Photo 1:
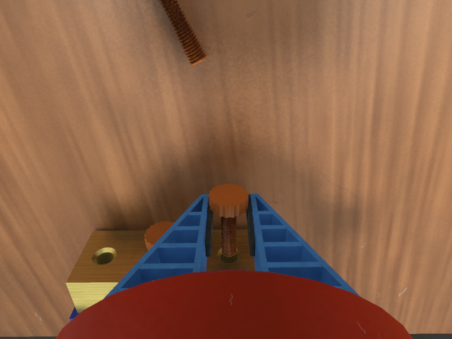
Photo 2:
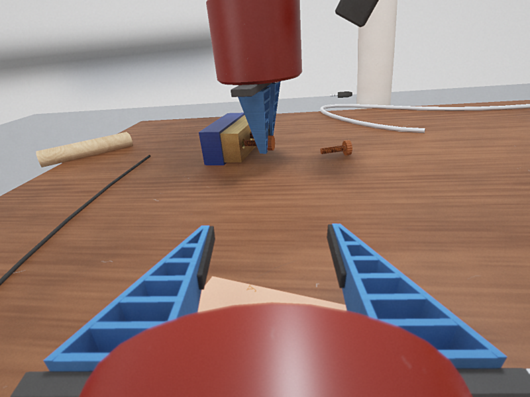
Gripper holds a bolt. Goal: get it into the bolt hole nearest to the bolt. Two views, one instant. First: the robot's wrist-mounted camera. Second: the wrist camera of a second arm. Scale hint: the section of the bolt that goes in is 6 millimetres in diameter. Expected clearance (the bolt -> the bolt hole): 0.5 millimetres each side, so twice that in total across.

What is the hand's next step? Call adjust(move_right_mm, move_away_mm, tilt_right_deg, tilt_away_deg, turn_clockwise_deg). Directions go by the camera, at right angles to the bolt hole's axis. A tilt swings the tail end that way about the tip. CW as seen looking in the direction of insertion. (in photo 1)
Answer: adjust(0.0, 0.4, 0, 0, 0)
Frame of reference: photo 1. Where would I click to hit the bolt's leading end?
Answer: [228, 251]
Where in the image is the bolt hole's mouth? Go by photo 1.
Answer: [228, 254]
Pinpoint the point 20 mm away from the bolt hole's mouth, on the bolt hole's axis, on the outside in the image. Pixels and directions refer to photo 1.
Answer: [228, 216]
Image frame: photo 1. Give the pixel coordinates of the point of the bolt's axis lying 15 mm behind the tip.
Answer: [228, 223]
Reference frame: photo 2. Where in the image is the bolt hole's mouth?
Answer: [243, 143]
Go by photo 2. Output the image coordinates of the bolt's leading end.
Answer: [245, 143]
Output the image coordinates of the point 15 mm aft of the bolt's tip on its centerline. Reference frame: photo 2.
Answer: [259, 143]
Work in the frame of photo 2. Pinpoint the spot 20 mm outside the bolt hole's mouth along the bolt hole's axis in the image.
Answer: [263, 143]
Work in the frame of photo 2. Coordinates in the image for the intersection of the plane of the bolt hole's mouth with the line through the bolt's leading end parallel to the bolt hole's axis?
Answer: [243, 143]
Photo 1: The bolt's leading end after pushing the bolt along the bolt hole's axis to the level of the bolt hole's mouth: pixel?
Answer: [228, 255]
